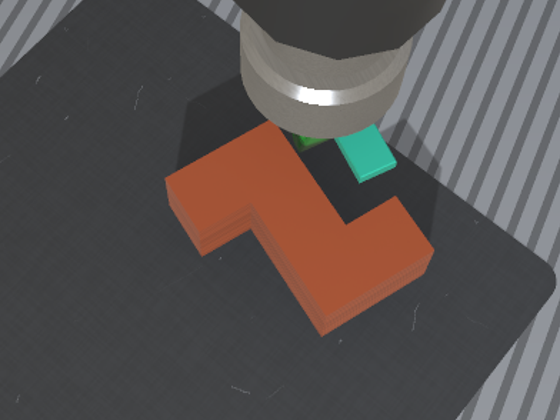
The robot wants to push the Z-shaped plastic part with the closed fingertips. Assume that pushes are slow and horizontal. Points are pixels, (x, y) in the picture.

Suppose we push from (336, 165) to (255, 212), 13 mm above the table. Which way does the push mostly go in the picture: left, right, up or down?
left

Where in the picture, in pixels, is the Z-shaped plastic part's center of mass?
(296, 226)

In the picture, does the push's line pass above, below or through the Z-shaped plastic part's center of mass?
Above it

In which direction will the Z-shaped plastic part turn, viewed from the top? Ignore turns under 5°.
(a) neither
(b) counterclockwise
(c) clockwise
b
